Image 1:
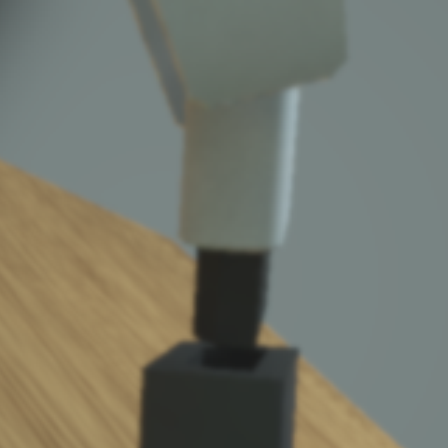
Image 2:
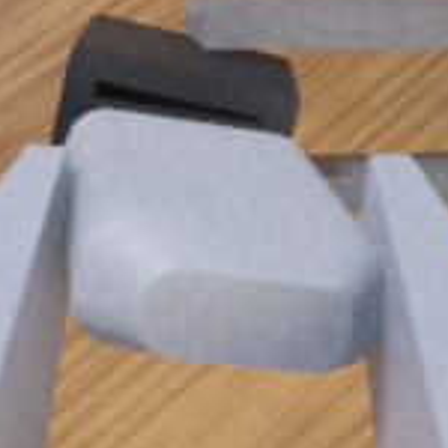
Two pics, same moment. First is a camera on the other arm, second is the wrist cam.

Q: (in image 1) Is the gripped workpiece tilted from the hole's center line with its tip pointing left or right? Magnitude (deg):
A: Left, 0.9°

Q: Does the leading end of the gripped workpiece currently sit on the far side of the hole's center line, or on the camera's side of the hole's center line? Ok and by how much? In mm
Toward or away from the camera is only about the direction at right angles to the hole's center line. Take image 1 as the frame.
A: 0 mm

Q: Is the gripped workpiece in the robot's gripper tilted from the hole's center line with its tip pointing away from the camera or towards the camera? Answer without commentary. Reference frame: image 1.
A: Away
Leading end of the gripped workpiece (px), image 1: (230, 323)
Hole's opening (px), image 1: (227, 357)
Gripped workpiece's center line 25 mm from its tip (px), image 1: (242, 137)
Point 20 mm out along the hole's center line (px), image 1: (235, 208)
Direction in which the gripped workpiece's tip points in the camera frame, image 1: [-0.05, 0.97, 0.23]
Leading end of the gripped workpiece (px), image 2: (172, 140)
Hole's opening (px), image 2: (173, 131)
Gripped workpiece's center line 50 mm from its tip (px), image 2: (239, 300)
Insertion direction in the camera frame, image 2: [0.00, -0.22, 0.97]
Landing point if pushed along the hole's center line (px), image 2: (174, 130)
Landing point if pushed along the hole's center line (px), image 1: (228, 357)

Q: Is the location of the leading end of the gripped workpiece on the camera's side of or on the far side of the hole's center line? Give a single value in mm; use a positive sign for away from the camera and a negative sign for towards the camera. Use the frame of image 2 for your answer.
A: 0
